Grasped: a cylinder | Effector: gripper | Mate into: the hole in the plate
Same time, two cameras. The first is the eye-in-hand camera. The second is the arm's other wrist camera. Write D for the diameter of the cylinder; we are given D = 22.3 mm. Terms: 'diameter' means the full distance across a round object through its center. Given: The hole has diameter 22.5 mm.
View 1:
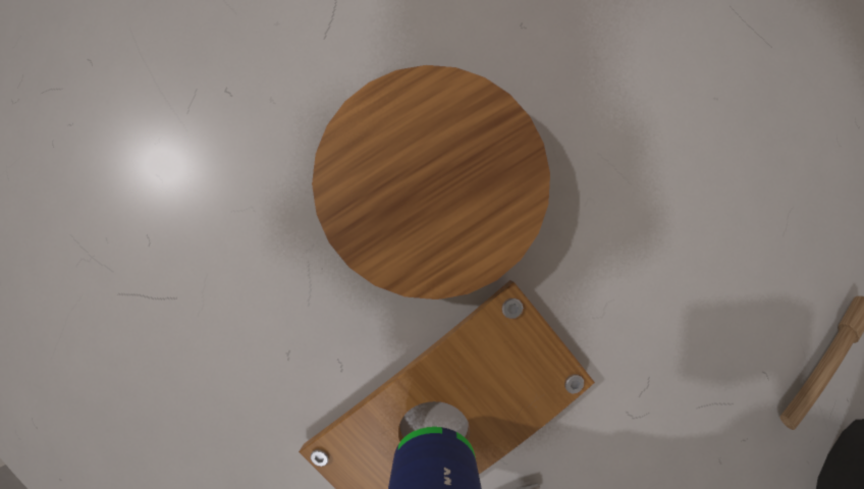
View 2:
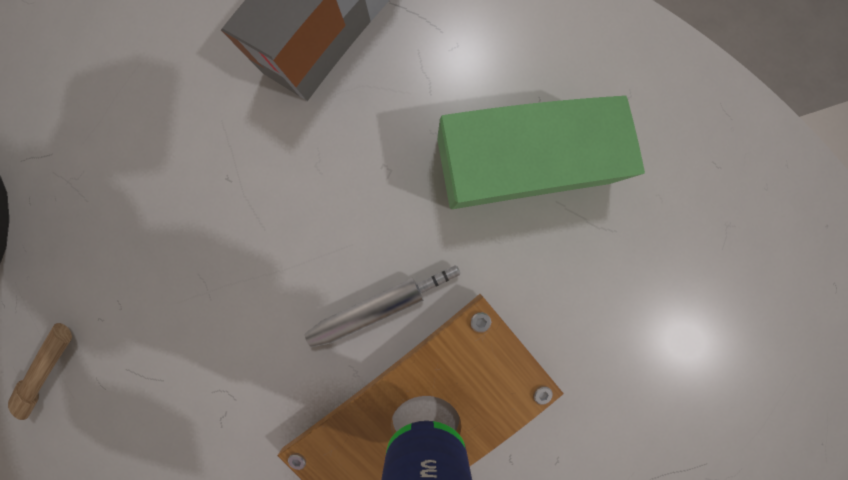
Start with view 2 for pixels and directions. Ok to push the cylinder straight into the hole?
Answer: Yes. It's lined up and straight, so slide it straight in.
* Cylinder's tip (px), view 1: (434, 461)
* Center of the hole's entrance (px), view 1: (434, 433)
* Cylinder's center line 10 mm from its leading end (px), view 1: (434, 480)
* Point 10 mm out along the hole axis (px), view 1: (434, 448)
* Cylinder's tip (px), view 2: (426, 455)
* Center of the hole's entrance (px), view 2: (426, 427)
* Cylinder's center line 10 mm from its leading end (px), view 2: (426, 473)
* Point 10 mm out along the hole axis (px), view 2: (426, 442)
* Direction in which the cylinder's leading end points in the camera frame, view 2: [0.00, 0.00, 1.00]
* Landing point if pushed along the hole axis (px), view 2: (426, 427)
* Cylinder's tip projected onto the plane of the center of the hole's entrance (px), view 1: (434, 433)
